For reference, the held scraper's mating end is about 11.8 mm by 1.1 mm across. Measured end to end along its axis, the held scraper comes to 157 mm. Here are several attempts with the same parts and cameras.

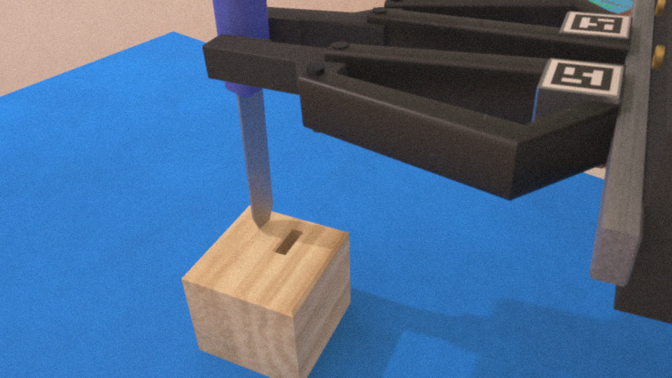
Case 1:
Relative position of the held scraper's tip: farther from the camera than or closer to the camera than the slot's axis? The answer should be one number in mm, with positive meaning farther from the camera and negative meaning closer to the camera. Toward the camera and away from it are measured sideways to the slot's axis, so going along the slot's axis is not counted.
12
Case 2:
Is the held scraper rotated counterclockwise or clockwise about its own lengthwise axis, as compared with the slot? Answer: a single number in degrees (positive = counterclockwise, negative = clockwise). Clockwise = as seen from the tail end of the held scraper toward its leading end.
-11
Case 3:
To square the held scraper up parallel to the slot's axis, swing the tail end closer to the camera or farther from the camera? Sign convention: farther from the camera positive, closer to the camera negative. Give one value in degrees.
8
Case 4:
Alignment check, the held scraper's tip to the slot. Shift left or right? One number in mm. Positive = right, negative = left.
9
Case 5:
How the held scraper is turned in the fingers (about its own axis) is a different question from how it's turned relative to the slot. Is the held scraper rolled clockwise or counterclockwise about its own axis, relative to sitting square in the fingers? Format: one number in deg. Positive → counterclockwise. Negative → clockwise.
-11
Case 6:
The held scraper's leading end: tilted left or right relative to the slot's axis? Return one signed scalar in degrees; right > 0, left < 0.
-1
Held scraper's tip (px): (264, 224)
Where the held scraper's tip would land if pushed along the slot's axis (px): (264, 224)
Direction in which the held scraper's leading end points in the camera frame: [-0.01, 0.72, 0.70]

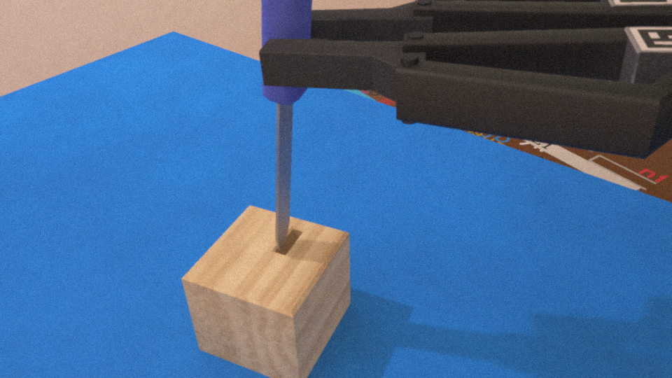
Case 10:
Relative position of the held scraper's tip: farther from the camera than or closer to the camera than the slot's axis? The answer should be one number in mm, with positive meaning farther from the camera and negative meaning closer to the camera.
-4
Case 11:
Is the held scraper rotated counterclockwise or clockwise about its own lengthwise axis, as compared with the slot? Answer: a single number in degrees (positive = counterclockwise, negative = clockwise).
6
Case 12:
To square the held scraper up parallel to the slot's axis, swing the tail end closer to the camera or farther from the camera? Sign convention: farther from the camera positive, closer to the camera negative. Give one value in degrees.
4
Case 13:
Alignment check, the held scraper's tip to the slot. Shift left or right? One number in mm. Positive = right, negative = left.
3
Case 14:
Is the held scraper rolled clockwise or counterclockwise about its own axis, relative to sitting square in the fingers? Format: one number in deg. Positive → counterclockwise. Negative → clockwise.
-7
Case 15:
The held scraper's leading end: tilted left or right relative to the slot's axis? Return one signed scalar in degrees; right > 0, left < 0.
-5
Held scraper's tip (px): (282, 244)
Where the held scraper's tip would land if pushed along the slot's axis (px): (282, 246)
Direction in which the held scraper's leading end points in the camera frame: [-0.07, 0.77, 0.64]

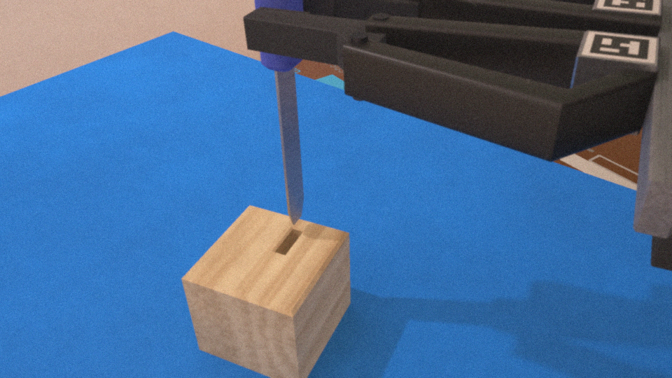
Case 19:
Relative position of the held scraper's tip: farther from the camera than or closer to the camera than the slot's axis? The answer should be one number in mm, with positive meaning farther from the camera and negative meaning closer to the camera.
7
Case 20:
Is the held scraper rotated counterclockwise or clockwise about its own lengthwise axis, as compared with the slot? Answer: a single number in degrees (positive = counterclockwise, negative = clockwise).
0
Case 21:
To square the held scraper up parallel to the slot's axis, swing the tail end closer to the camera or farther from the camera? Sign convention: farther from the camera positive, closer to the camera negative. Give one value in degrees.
0
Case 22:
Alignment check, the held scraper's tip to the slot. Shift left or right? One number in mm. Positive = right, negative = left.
-4
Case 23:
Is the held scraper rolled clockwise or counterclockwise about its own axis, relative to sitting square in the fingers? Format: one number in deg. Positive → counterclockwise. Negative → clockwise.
0
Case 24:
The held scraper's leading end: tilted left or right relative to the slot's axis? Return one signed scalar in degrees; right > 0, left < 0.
0
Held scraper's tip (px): (297, 220)
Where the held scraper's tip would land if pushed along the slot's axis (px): (298, 228)
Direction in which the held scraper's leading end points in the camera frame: [0.03, 0.81, 0.59]

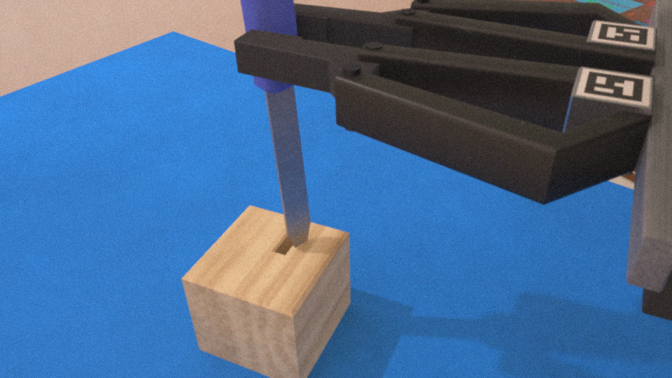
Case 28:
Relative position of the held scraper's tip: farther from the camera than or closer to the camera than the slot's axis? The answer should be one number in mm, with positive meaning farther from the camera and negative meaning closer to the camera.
-3
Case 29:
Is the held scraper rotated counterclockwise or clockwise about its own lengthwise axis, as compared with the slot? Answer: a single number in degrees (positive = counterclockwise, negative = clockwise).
-21
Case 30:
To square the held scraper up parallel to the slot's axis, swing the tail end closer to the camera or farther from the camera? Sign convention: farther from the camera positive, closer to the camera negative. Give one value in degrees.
-2
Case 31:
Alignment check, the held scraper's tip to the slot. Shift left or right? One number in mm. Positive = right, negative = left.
-5
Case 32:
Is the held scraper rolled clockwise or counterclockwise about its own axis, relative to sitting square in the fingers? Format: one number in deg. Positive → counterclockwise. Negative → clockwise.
-21
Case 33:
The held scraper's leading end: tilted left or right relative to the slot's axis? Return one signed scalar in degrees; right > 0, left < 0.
3
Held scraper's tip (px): (301, 243)
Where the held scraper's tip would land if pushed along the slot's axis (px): (301, 244)
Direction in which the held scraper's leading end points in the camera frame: [0.07, 0.83, 0.56]

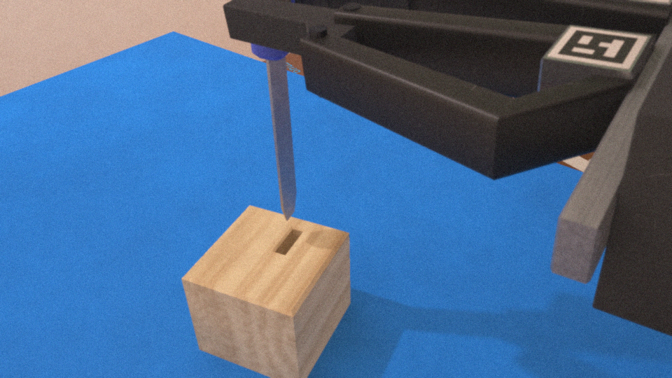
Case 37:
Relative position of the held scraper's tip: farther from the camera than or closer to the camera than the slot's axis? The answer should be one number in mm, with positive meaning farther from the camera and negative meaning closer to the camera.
2
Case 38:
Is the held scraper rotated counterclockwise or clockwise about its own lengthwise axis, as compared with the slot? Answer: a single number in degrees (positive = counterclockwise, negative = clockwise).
3
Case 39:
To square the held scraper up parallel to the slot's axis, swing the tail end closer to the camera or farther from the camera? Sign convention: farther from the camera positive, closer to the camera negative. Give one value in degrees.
0
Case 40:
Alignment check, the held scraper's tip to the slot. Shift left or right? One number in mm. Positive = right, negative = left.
-1
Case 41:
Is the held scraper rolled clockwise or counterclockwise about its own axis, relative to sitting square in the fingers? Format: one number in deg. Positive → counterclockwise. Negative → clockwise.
12
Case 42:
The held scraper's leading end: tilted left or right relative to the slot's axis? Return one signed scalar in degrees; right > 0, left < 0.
0
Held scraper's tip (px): (290, 216)
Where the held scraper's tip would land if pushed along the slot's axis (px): (292, 236)
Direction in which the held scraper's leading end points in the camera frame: [0.03, 0.81, 0.59]

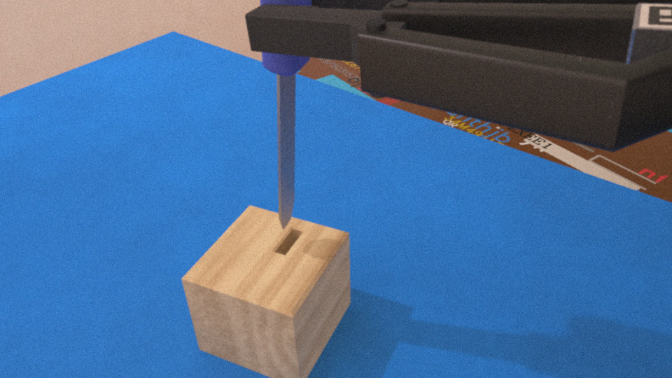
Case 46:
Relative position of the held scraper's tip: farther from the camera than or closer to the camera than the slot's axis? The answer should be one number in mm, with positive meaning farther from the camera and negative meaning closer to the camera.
-3
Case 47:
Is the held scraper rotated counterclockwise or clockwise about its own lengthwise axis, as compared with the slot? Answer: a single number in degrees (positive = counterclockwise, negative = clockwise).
3
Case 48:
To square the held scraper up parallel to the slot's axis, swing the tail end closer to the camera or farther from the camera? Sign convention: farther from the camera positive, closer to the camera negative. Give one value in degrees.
5
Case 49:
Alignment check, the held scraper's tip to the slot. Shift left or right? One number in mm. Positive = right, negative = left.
0
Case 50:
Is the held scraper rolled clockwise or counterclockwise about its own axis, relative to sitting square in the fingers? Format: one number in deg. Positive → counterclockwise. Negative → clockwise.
3
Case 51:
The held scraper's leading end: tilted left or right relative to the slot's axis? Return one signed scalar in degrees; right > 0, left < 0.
-4
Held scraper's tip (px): (286, 224)
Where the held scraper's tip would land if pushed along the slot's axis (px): (288, 244)
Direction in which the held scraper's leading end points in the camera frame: [-0.05, 0.76, 0.65]

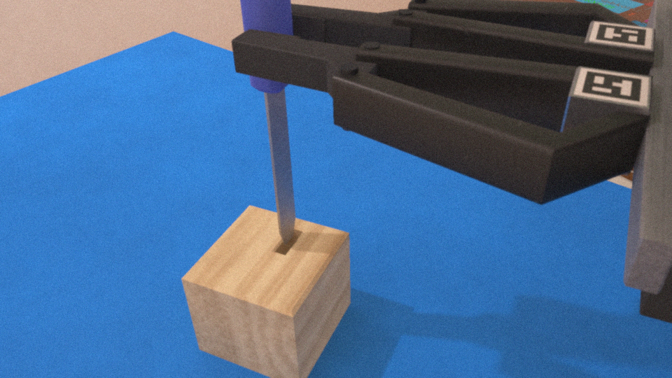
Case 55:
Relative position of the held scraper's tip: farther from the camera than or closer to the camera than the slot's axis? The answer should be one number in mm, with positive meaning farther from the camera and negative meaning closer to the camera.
0
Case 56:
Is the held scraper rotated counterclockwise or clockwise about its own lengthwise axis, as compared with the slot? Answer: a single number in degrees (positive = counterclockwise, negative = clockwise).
0
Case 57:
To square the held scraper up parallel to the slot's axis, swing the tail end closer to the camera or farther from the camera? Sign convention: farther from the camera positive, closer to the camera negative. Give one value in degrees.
0
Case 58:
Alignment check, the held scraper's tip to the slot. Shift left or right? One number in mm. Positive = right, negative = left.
0
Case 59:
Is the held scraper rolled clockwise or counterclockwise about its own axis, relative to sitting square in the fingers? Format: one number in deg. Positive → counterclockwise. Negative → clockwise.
0
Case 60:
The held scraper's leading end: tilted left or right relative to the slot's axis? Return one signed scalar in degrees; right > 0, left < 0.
0
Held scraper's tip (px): (289, 239)
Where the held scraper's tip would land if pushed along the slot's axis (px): (289, 240)
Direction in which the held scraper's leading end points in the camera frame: [0.03, 0.81, 0.59]
